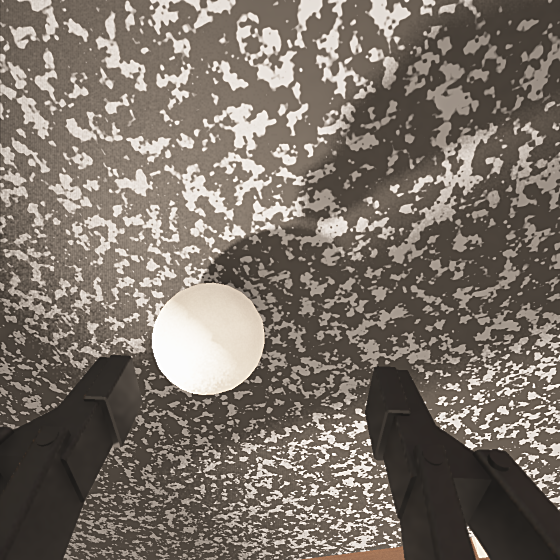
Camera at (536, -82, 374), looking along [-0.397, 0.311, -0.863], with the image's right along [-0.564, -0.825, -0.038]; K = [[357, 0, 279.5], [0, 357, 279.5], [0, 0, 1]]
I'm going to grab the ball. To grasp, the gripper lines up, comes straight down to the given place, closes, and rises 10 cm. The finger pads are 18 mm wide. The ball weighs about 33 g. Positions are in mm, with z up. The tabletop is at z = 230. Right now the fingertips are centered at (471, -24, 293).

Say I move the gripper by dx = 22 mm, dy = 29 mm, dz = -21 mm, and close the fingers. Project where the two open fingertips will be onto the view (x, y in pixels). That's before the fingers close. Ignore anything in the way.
(62, 333) and (260, 341)

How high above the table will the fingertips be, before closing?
42 mm

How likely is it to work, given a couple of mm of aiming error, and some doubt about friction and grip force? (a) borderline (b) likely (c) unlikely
c

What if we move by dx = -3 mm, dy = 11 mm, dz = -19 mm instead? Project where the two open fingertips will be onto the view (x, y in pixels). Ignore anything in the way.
(142, 358) and (336, 367)

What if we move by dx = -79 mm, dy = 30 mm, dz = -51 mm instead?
(237, 419) and (369, 425)

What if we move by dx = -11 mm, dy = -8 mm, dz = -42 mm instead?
(207, 316) and (380, 323)

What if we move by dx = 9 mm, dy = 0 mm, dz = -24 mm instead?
(144, 315) and (345, 323)

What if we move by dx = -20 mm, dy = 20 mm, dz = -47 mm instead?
(176, 348) and (332, 354)

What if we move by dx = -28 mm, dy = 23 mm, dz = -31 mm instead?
(172, 385) and (337, 393)

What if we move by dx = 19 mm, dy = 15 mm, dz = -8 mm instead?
(73, 343) and (295, 352)
